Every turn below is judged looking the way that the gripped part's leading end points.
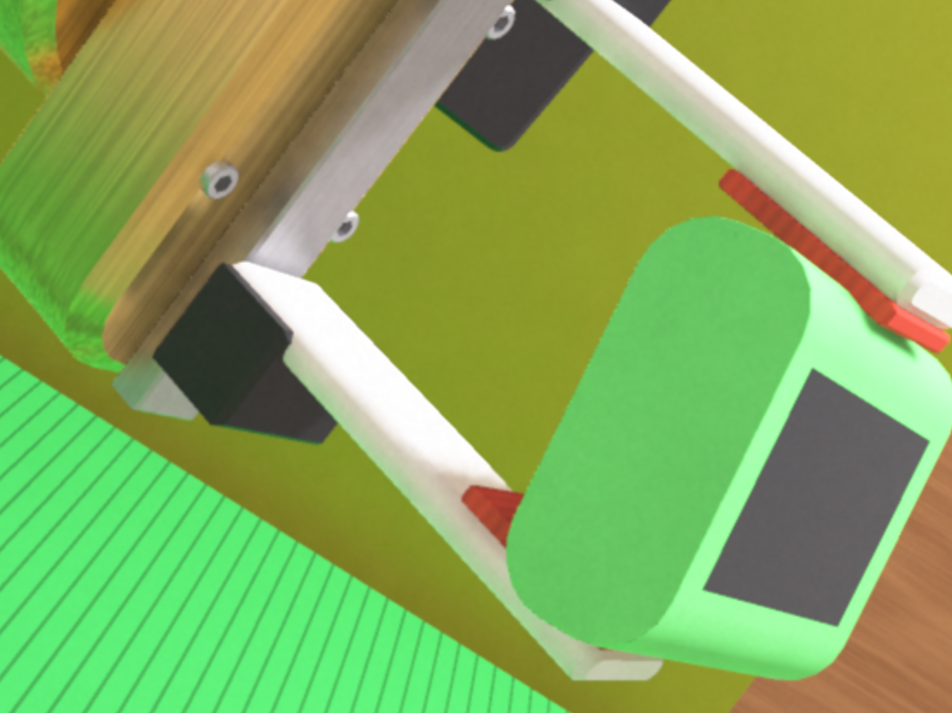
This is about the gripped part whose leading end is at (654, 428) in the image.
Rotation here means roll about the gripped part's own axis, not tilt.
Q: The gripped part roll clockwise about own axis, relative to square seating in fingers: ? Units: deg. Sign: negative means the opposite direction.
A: 17
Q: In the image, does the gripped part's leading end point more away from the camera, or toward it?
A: Toward
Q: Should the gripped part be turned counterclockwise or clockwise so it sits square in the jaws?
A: Counterclockwise
